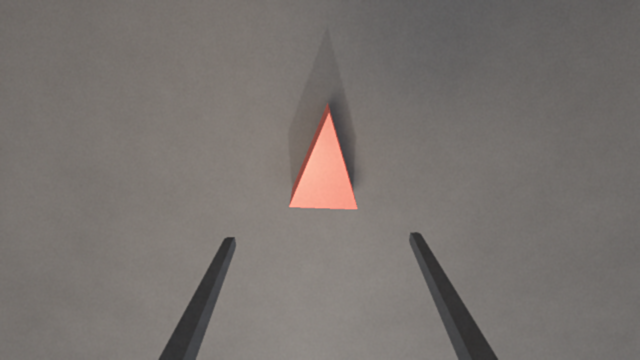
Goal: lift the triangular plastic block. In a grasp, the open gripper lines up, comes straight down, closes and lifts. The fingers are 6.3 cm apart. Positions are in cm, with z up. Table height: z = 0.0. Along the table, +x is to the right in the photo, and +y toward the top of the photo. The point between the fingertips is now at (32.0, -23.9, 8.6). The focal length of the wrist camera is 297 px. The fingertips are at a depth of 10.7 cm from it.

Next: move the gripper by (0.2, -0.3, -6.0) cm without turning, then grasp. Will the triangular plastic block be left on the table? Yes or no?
Yes

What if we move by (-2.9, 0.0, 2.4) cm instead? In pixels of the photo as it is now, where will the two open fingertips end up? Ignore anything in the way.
(114, 295) and (333, 289)

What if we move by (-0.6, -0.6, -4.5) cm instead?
(247, 193) and (371, 190)

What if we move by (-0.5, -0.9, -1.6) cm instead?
(236, 233) and (385, 229)

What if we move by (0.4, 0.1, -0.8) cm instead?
(251, 226) and (414, 221)

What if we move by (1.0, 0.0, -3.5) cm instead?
(275, 193) and (410, 189)

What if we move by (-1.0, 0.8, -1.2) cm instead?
(214, 204) and (377, 199)

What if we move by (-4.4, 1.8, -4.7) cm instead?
(163, 147) and (295, 144)

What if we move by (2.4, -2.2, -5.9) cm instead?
(307, 206) and (417, 203)
